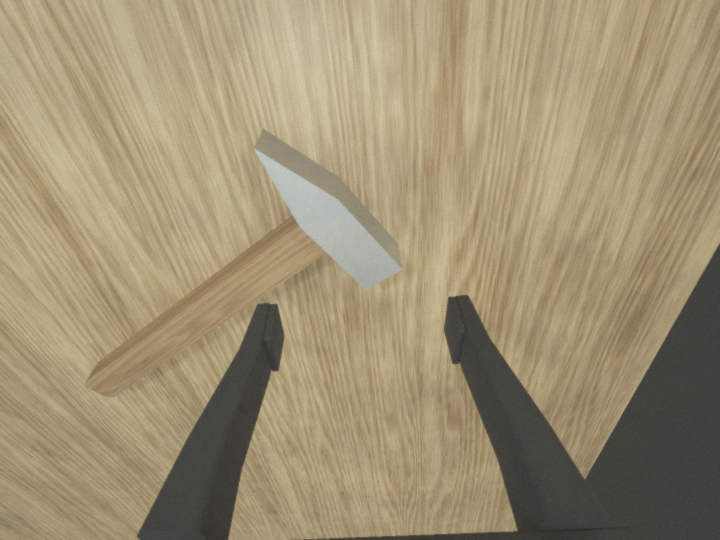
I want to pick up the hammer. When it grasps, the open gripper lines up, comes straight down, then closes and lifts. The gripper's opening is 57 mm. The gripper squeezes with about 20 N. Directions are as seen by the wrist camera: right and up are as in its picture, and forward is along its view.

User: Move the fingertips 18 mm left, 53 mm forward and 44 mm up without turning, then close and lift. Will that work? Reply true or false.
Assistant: true
